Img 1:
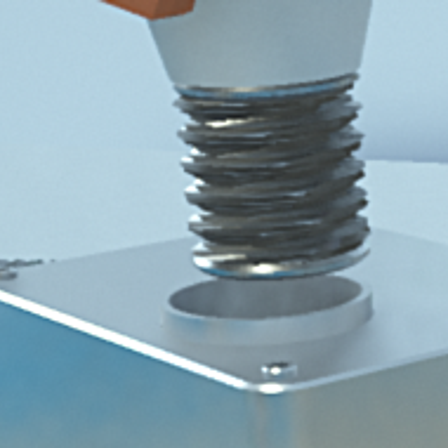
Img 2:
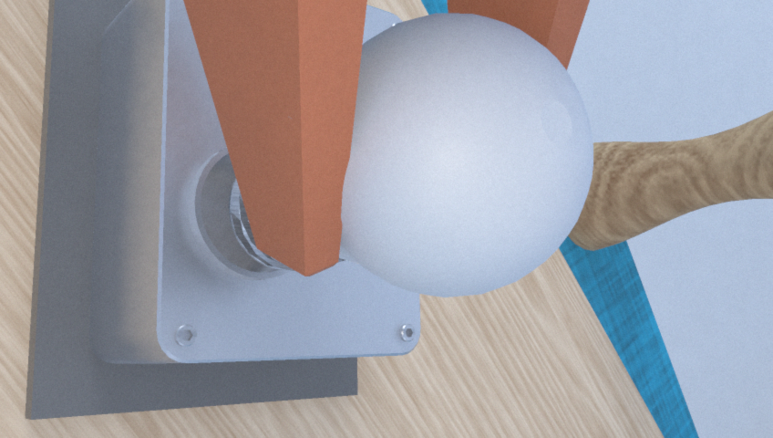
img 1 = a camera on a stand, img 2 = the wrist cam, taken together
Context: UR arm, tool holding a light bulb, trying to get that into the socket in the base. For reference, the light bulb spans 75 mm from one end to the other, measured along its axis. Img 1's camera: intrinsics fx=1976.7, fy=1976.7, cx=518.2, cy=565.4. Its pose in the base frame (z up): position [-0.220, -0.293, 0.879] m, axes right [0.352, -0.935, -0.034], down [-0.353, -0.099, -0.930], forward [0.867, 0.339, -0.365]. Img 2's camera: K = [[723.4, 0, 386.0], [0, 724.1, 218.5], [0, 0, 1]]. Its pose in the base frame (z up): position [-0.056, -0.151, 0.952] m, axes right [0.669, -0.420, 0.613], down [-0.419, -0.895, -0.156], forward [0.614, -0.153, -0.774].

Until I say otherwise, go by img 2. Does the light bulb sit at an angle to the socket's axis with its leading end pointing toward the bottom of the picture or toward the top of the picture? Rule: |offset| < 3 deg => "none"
none
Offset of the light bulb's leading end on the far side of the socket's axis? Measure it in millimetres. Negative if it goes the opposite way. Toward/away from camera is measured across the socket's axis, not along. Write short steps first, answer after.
Img 2: leading end at (281, 211), socket at (260, 209)
Img 1: leading end at (282, 259), socket at (266, 294)
Let g be the gap along the axis, d the offset away from img 2's camera, and s the offset downward in img 2
s ≈ 2.0 mm
In img 2 it looks 4.0 mm out along the axis: 0.5 g + 0.87 d - 0.01 s = 4.0
In img 1 it looks 4.7 mm out along the axis: 0.97 g + 0.18 d - 0.14 s = 4.7
Solving: g = 4.8 mm, d = 1.9 mm
Answer: 1.9
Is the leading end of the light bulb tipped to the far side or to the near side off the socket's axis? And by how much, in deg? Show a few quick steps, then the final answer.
If it were straight, the light bulb would be seen about 31° from end-on
It's seen about 30° from end-on
Its tail end leans 31 - 30 = 1° to the near side, so its leading end points to the far side
Answer: 1 deg to the far side
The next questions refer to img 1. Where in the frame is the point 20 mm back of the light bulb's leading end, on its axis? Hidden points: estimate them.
(269, 116)
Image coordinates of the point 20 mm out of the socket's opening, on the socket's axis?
(254, 151)
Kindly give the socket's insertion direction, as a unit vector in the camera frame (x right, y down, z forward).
[0.03, 0.93, 0.36]
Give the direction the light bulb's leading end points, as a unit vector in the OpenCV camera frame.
[0.05, 0.92, 0.38]
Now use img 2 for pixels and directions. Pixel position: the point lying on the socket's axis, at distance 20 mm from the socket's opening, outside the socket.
(309, 192)
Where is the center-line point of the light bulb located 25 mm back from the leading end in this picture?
(346, 190)
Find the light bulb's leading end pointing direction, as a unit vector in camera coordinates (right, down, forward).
[-0.60, 0.15, 0.79]
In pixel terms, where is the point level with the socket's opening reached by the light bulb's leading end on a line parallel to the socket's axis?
(270, 215)
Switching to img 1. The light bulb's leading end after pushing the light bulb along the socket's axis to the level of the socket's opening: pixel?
(285, 292)
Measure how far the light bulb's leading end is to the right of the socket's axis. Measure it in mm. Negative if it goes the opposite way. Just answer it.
2.7
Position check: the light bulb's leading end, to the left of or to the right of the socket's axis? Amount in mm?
2.7 mm right
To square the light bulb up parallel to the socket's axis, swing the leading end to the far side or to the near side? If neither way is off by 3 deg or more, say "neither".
neither
